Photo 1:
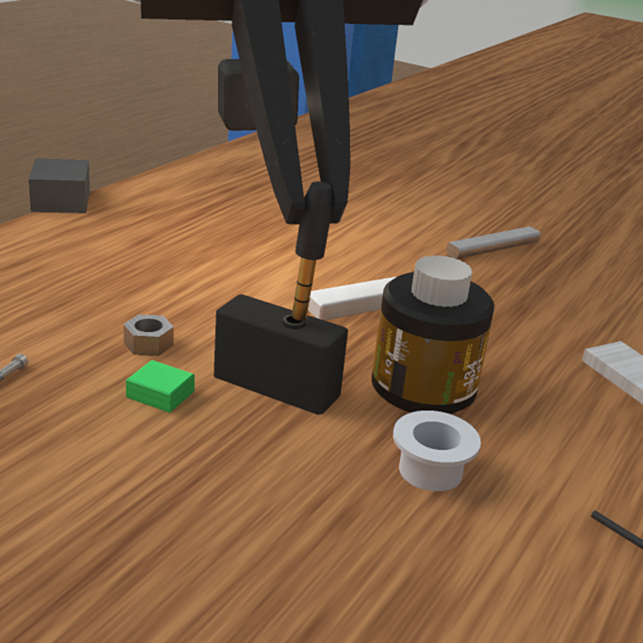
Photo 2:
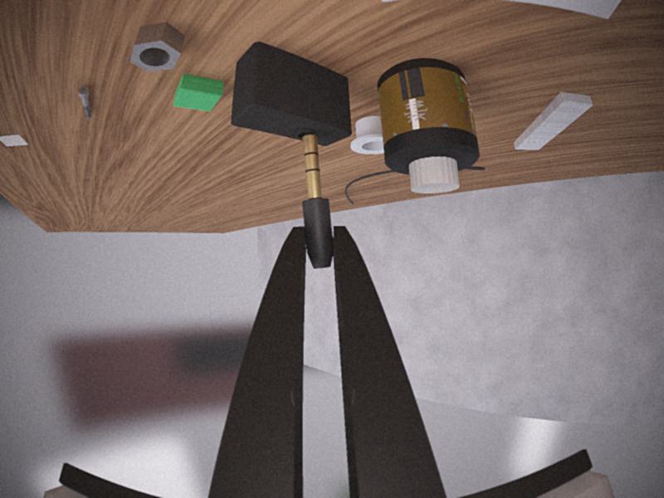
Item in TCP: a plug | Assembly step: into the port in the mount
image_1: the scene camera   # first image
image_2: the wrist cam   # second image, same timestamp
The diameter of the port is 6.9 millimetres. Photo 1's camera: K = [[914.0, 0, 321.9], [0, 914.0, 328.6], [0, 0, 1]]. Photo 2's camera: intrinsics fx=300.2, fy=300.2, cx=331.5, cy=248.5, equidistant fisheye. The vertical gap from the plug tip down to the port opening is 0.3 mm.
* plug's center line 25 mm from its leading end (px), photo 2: (314, 189)
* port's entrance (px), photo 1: (294, 319)

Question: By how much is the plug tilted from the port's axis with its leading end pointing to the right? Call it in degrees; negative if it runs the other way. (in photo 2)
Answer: -3

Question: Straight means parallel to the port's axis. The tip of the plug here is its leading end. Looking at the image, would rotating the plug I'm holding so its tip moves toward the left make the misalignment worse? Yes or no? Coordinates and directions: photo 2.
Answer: Yes
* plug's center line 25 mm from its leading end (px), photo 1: (307, 264)

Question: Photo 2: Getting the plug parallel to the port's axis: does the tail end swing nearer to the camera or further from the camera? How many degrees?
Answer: 2° nearer

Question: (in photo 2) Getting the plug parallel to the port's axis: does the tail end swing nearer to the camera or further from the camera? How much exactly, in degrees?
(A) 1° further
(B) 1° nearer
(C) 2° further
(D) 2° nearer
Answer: D

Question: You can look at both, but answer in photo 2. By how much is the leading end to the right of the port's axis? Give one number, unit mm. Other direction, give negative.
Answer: +2.0

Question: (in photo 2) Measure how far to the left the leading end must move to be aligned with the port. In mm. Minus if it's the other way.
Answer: +2.0
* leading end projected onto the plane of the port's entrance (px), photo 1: (298, 318)
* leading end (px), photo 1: (298, 318)
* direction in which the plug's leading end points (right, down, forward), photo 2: [-0.10, -0.99, -0.02]
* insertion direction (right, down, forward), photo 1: [-0.09, 0.87, 0.48]
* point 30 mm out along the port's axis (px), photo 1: (300, 253)
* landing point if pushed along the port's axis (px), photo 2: (309, 134)
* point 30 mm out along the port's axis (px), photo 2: (306, 200)
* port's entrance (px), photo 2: (305, 135)
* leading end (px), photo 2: (309, 135)
